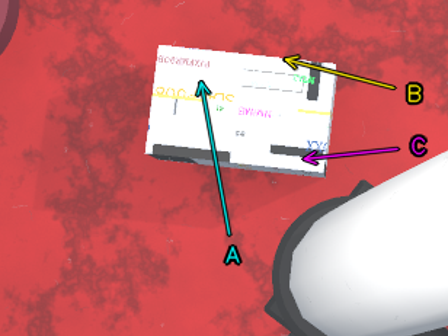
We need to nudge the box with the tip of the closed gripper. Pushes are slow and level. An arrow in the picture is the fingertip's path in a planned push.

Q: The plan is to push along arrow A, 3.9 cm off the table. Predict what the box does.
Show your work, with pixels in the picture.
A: The push goes from (229, 234) to (201, 82).
In the picture, it goes mostly up.
The center of mass is at (244, 113). Projected to the push's height, it's at (241, 109).
The push's line passes left of the center of mass.
Pushing up, left of the center of mass, turns it clockwise.
Answer: It slides, and turns clockwise by about 40° (seen from above).
